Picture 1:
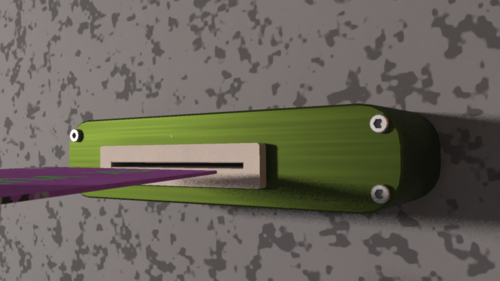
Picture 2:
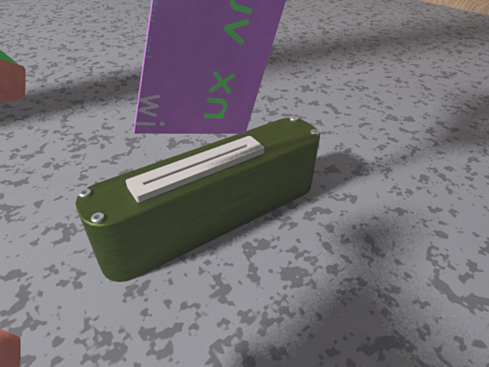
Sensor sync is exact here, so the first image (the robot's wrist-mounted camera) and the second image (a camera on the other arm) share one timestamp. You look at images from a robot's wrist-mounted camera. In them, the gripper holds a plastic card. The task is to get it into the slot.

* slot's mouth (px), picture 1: (171, 165)
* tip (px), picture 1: (128, 170)
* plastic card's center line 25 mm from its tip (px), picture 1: (78, 174)
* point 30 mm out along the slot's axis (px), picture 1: (95, 168)
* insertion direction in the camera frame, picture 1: [0.55, 0.01, 0.83]
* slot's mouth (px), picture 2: (199, 162)
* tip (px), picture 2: (195, 133)
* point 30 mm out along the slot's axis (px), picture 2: (195, 103)
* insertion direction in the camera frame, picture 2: [-0.02, 0.77, 0.64]
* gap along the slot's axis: 16.6 mm
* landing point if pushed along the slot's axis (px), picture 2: (197, 164)
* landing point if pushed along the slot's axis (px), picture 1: (167, 167)

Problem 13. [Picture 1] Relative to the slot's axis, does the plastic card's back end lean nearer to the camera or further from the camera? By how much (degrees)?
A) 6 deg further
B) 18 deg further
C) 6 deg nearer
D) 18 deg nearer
D

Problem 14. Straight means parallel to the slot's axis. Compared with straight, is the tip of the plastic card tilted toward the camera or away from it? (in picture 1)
The tip is tilted 18° away from the camera.

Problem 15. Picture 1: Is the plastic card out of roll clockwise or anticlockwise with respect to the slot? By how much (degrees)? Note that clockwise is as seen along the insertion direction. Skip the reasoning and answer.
1 deg clockwise

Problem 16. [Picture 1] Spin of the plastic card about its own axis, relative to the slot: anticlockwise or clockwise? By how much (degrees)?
1 deg clockwise

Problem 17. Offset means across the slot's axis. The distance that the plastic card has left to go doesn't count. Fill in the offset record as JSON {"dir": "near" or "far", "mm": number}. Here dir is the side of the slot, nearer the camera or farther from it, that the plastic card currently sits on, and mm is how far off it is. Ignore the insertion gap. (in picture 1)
{"dir": "far", "mm": 1.4}

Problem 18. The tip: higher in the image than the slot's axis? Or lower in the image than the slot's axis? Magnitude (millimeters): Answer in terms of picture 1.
0.8 mm lower

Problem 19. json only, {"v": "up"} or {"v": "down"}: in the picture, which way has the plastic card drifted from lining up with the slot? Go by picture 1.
{"v": "down"}

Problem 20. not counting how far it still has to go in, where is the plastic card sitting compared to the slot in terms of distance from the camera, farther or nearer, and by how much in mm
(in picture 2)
nearer, 1.4 mm

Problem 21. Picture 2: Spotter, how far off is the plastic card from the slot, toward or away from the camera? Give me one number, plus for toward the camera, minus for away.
+1.4 mm

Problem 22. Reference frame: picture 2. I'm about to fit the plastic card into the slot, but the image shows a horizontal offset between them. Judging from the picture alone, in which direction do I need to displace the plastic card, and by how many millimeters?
Right, 0.9 mm.

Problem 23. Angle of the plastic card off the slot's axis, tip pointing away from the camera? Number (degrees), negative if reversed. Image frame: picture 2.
-8

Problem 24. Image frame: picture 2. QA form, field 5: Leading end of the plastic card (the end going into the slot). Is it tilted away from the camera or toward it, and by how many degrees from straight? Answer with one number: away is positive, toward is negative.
-8°

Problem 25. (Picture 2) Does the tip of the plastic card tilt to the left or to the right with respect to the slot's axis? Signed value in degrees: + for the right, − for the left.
-16

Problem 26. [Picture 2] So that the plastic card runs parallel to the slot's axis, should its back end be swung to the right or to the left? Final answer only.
left
